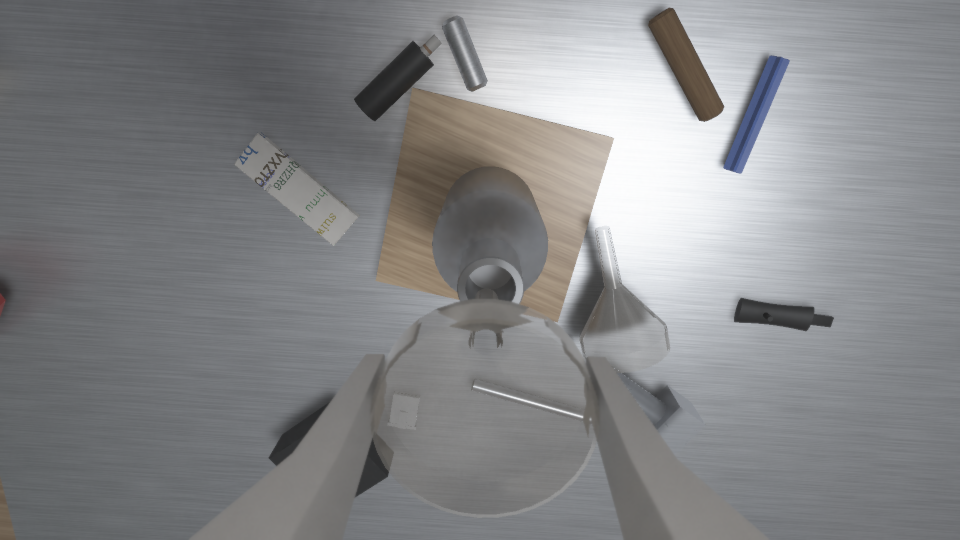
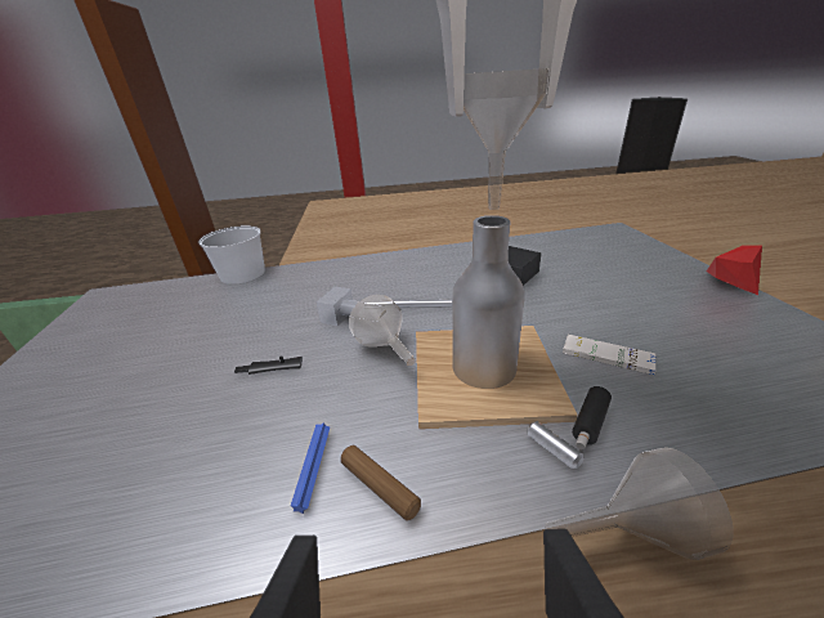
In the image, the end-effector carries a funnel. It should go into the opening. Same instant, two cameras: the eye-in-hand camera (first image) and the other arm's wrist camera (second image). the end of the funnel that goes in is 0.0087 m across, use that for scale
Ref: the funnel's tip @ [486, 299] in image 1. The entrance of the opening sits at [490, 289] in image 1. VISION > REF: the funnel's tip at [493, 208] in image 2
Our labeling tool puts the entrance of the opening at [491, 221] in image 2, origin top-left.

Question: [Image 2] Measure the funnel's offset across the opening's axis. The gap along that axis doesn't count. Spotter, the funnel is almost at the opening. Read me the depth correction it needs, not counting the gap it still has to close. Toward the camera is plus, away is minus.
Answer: +1.1 mm

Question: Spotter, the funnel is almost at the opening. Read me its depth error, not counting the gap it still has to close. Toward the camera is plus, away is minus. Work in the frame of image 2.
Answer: -1.1 mm
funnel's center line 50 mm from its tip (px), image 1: [485, 381]
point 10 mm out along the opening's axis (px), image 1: [490, 300]
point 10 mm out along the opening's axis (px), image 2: [492, 203]
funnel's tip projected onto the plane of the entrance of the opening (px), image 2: [493, 220]
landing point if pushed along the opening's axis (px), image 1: [486, 290]
